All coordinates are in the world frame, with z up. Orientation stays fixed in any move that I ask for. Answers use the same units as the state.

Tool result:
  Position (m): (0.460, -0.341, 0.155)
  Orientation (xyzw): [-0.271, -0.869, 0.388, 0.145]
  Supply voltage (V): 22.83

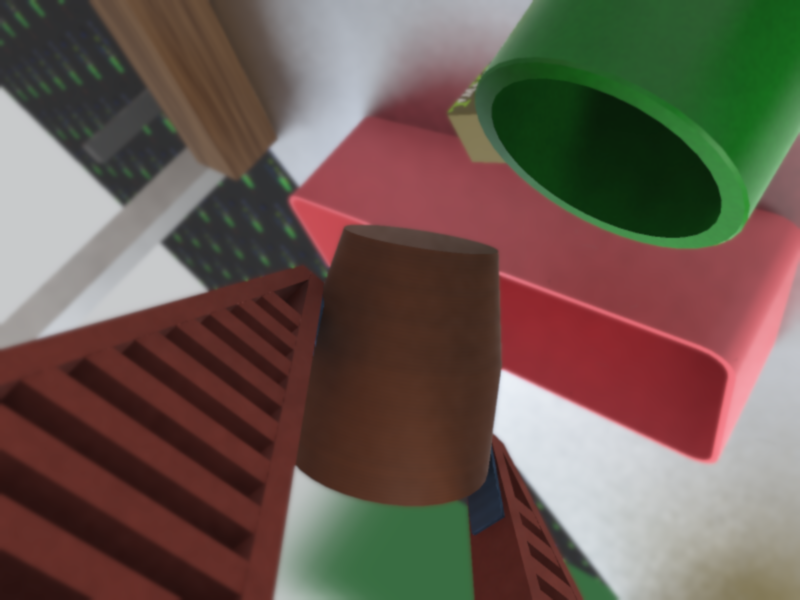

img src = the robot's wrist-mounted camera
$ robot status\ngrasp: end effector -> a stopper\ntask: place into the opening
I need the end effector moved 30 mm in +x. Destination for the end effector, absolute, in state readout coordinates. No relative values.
(0.490, -0.341, 0.155)
